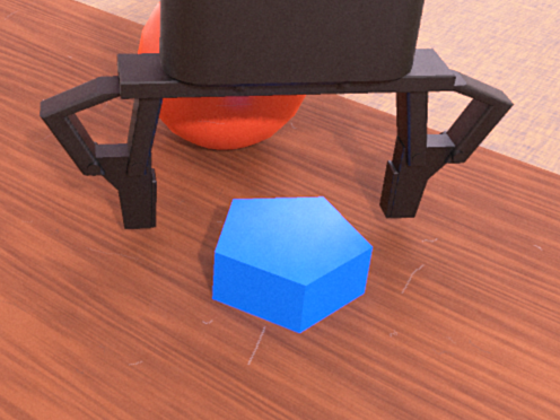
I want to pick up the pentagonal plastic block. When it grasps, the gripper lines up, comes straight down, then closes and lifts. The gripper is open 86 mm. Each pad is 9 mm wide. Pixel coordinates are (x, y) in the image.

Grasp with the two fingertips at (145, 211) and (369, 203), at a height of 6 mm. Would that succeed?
No.
